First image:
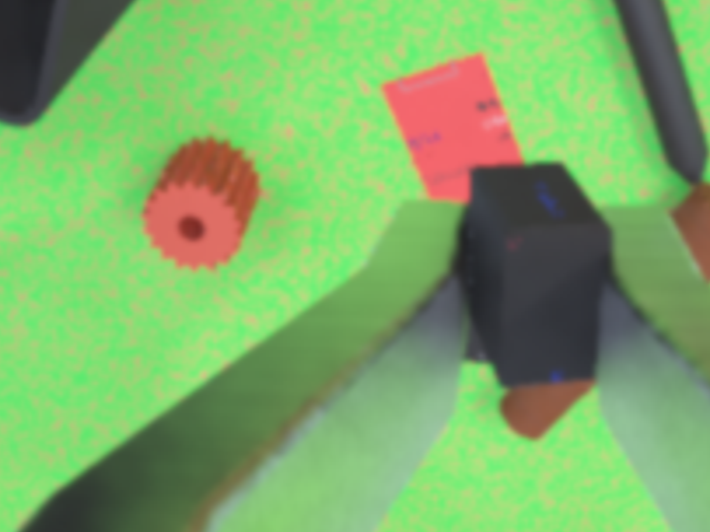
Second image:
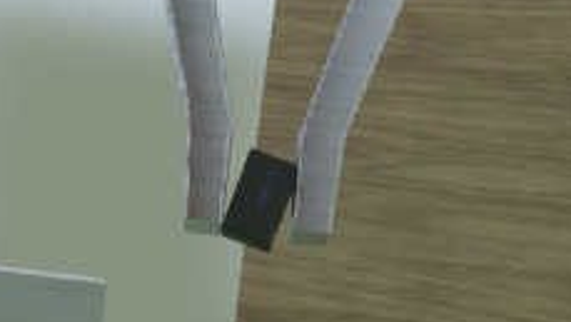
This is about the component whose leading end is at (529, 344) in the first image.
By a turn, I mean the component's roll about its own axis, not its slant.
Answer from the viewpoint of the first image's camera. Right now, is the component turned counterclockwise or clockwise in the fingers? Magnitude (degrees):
14.6° counterclockwise
